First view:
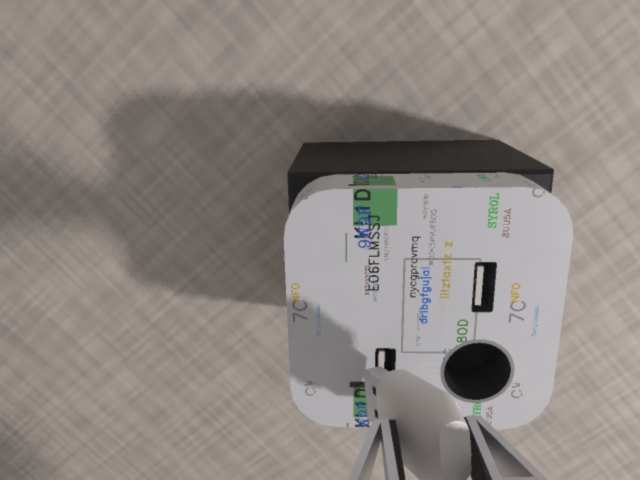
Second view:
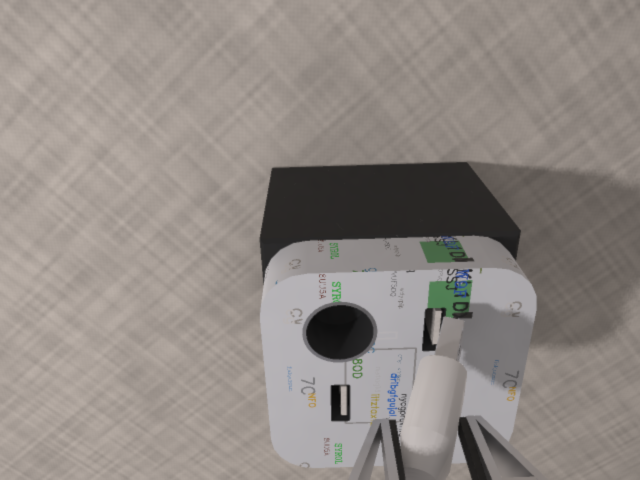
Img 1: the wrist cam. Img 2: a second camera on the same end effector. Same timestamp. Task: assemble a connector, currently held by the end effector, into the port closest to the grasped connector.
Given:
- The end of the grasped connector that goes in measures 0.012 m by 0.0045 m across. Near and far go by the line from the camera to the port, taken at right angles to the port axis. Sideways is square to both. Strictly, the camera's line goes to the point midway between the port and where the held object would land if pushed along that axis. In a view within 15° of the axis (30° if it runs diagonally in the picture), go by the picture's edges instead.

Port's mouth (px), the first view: [385, 370]
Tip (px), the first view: [374, 392]
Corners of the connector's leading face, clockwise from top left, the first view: [363, 369], [380, 365], [384, 415], [367, 419]
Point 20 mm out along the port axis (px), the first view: [391, 423]
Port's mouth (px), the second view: [433, 330]
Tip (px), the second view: [452, 335]
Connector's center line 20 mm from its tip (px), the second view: [434, 413]
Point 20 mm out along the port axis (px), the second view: [454, 390]
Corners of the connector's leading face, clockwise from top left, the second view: [443, 315], [465, 319], [460, 353], [441, 349]
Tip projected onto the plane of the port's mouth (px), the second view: [447, 320]
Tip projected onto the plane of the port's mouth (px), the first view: [373, 379]
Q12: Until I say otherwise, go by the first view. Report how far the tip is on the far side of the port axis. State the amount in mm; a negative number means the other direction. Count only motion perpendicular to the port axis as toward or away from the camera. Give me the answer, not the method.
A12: 2
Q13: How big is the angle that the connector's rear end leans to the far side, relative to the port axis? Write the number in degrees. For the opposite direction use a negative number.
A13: -14
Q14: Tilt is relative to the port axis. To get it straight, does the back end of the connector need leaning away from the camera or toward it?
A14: Away from the camera
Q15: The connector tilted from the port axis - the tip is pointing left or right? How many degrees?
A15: 23 degrees left
